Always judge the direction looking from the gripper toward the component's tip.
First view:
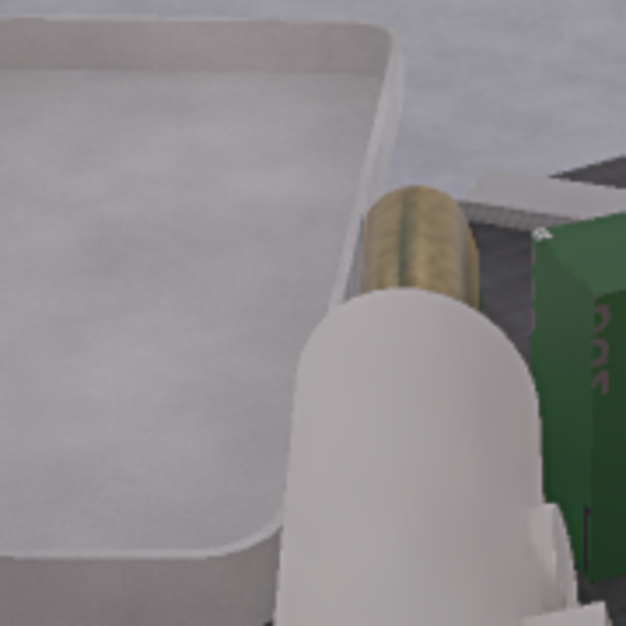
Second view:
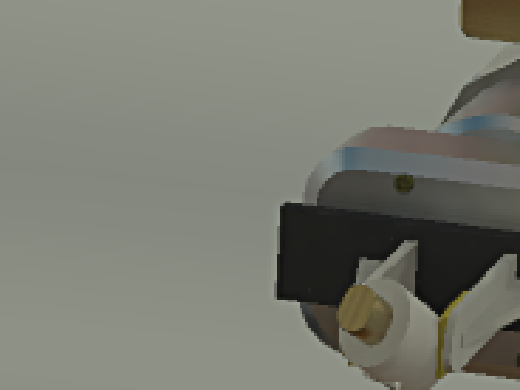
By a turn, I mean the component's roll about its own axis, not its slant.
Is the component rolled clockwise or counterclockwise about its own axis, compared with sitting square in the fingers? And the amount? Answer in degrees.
14° counterclockwise
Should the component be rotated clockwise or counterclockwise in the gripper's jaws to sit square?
clockwise
